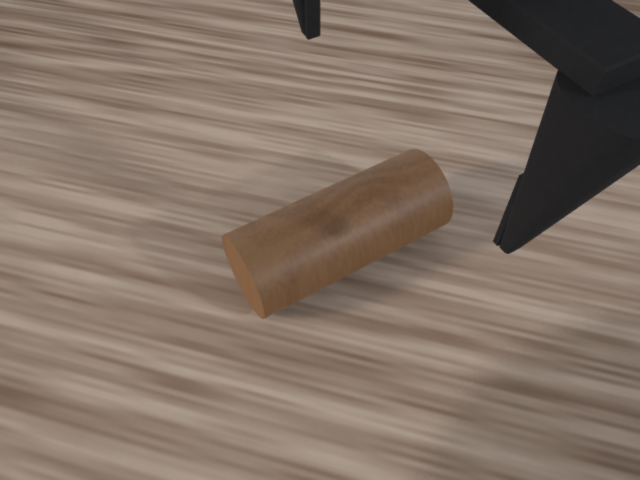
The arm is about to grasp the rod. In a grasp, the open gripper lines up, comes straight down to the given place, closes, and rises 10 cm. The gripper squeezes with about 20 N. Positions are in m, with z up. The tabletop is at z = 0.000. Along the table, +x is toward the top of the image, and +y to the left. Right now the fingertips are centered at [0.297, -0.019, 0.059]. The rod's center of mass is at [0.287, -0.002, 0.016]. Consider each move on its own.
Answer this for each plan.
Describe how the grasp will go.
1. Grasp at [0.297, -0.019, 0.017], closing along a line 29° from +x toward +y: It's held firmly, and lifts cleanly.
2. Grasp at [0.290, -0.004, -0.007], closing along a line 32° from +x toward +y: A finger hits the table on the way in.
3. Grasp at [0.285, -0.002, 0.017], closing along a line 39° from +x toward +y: It's held firmly, and lifts cleanly.
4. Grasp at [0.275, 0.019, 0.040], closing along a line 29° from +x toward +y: The fingers miss it, and close on air.
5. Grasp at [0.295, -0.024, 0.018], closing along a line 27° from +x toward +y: It's held firmly, and lifts cleanly.
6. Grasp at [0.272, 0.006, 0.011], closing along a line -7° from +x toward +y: It's held firmly, and lifts cleanly.
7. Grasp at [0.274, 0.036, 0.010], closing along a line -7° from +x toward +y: It slips out as the fingers close.
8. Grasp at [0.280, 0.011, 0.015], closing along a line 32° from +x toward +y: It's held firmly, and lifts cleanly.
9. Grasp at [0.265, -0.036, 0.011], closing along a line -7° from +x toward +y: It slips out as the fingers close.
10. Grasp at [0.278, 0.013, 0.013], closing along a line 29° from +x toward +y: It's held firmly, and lifts cleanly.
